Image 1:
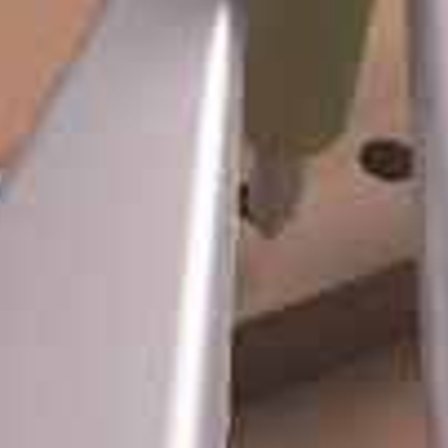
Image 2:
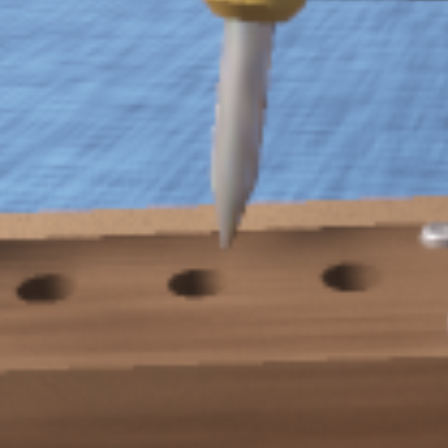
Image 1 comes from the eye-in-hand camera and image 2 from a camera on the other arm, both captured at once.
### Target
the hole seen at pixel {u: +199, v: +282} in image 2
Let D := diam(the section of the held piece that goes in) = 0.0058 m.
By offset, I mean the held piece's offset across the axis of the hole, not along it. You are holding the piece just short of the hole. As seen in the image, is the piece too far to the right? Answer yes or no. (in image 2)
Yes
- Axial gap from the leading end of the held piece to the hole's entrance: 1.4 mm
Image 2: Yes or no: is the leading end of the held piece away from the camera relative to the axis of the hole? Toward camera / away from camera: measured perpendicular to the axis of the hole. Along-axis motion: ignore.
Yes
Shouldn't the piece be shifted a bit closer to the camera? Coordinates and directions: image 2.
Yes
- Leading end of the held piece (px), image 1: (266, 239)
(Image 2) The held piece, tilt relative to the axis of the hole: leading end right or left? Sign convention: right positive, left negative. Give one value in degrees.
-9
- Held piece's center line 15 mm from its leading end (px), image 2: (239, 124)
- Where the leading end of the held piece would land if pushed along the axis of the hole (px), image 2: (226, 259)
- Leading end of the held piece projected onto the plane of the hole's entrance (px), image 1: (265, 247)
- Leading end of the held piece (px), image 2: (226, 248)
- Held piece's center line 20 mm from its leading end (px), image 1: (281, 152)
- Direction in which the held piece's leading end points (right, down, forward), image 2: [-0.10, 0.90, 0.43]
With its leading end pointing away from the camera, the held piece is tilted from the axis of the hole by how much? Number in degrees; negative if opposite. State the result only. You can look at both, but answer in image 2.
-8
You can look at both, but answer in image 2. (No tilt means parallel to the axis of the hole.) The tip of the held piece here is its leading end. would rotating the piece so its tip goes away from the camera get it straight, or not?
yes
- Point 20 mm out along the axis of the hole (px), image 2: (188, 117)
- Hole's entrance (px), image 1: (263, 202)
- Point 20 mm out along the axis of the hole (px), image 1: (286, 87)
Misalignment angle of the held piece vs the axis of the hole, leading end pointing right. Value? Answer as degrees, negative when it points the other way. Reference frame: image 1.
1
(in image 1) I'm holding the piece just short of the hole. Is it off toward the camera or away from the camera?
It's off toward the camera.
